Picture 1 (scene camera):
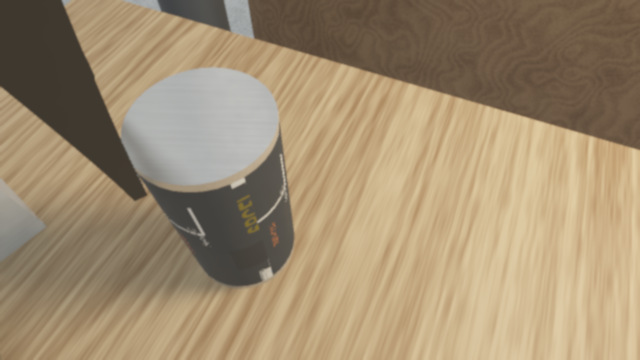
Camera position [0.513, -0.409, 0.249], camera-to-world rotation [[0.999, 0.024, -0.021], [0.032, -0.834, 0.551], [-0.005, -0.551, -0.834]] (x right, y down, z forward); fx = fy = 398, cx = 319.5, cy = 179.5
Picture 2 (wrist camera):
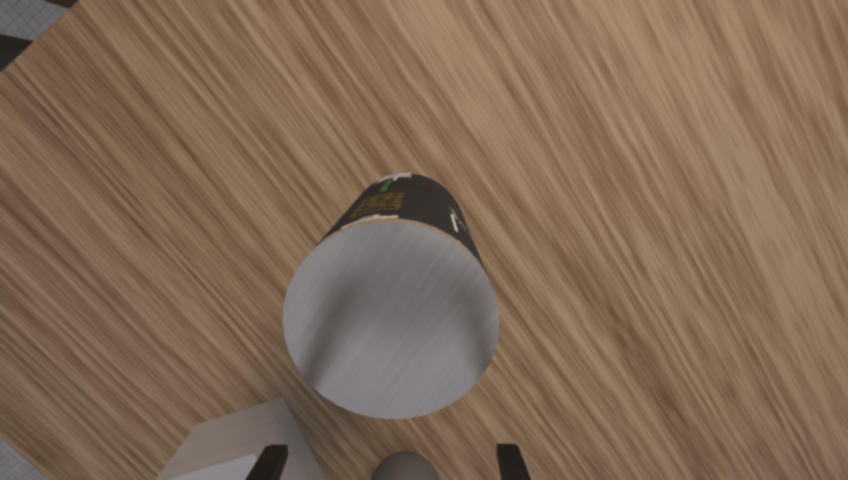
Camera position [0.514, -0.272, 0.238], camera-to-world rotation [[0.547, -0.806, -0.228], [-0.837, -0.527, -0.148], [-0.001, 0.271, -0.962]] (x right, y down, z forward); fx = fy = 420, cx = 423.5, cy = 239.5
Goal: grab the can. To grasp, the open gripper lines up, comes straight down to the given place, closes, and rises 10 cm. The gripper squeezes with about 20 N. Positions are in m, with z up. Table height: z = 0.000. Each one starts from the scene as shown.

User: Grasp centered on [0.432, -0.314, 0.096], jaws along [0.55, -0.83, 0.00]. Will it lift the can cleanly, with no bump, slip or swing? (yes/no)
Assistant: no

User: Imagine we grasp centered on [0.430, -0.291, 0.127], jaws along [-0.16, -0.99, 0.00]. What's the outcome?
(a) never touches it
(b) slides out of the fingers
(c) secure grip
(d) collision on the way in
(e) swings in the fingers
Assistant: a
